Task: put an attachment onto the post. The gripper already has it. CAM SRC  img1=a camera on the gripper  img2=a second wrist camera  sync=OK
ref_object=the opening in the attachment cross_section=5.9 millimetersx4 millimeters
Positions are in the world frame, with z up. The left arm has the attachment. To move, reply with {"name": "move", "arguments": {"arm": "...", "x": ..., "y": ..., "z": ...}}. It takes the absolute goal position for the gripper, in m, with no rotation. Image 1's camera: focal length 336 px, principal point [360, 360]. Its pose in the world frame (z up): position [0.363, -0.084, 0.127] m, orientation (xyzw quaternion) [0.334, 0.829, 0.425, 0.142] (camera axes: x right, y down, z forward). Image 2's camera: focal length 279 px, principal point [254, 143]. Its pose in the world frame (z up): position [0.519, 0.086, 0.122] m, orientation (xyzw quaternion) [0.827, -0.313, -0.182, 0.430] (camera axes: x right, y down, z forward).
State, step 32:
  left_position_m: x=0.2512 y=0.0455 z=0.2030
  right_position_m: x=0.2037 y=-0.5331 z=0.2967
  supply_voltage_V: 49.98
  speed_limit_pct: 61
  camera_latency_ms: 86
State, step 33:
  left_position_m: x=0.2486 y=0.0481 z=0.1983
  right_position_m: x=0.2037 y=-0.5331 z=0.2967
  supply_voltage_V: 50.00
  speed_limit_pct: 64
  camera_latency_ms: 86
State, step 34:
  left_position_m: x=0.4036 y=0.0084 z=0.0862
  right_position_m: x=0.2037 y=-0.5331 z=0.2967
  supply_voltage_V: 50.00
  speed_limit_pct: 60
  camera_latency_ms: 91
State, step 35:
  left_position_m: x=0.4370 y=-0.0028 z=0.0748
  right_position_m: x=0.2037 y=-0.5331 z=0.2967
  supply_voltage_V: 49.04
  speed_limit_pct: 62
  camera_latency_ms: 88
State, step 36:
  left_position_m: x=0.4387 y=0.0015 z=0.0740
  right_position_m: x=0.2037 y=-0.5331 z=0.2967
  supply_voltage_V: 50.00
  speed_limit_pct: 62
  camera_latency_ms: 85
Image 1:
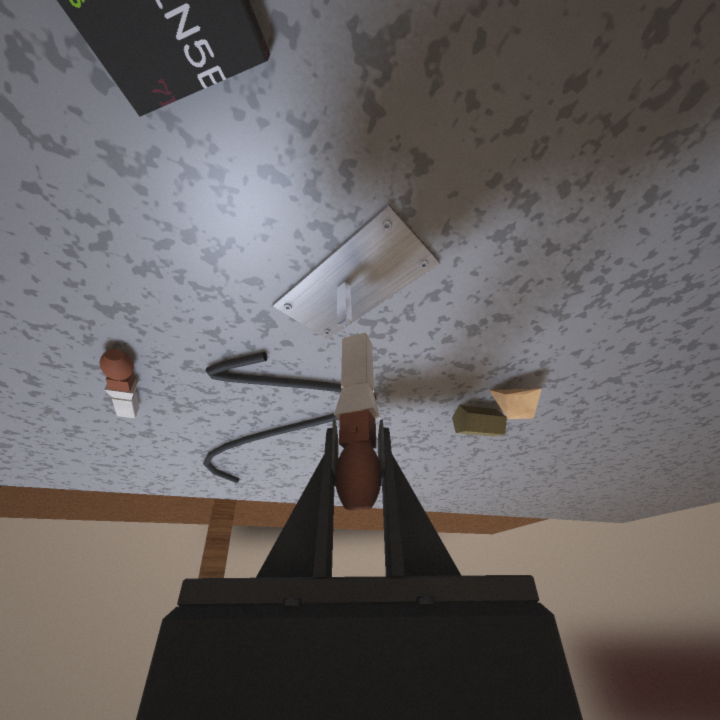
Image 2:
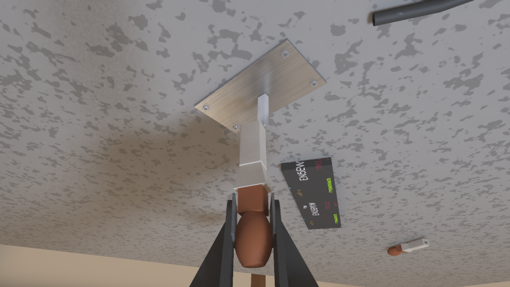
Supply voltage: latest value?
50.00 V
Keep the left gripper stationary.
{"name": "move", "arguments": {"arm": "left", "x": 0.4387, "y": 0.0015, "z": 0.0740}}
